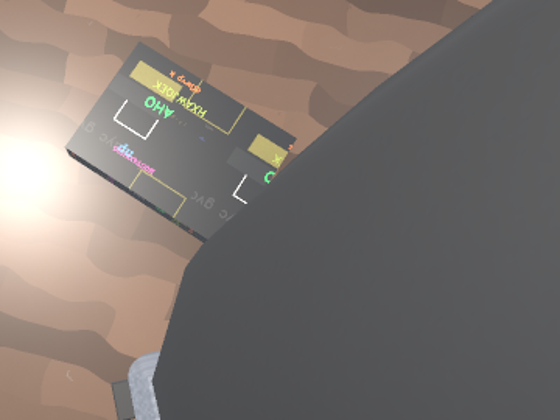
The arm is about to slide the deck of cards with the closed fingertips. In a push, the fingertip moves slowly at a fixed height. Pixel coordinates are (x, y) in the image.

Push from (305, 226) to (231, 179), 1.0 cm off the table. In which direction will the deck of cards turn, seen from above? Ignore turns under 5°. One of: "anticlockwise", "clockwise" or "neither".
neither
